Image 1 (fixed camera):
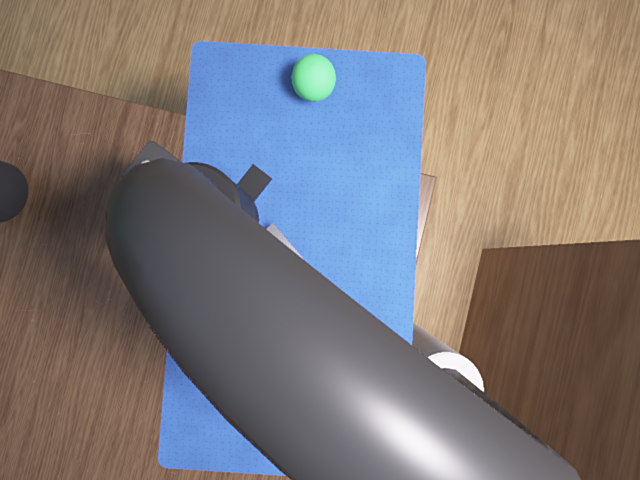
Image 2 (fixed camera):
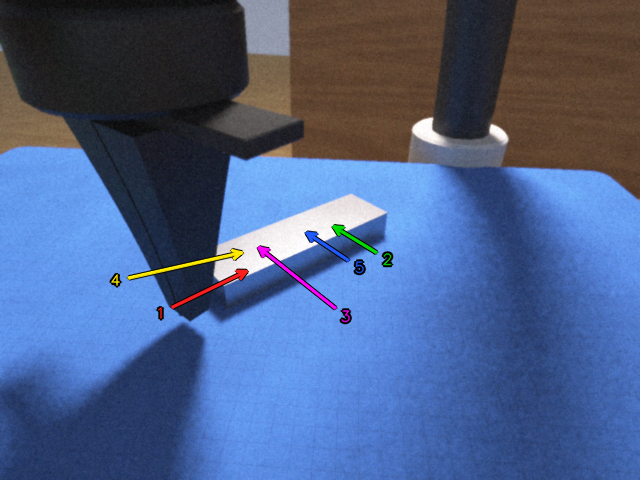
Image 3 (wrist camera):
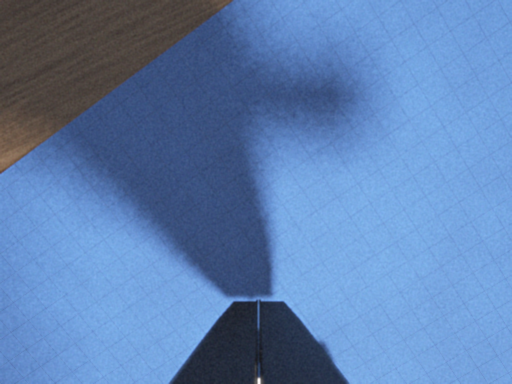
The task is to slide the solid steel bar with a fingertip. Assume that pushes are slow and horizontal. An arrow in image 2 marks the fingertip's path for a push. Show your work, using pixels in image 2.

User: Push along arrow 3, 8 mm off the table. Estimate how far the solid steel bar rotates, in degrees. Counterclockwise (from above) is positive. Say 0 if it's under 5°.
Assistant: Center of mass: (298, 243)
Path: (334, 307) to (259, 248)
Looking along the push, its line passes 22 mm left of the center of mass.
Pushing on the left turns it clockwise.
Answer: -34
